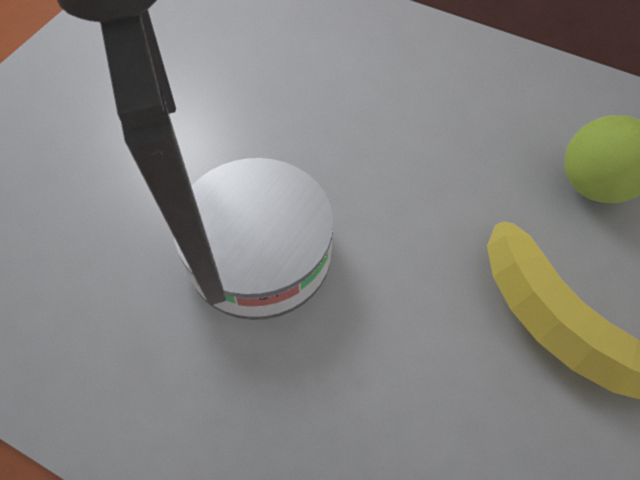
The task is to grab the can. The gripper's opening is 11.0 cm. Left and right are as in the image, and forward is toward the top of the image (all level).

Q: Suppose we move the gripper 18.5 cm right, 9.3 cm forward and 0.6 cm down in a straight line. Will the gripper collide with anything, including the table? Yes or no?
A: No
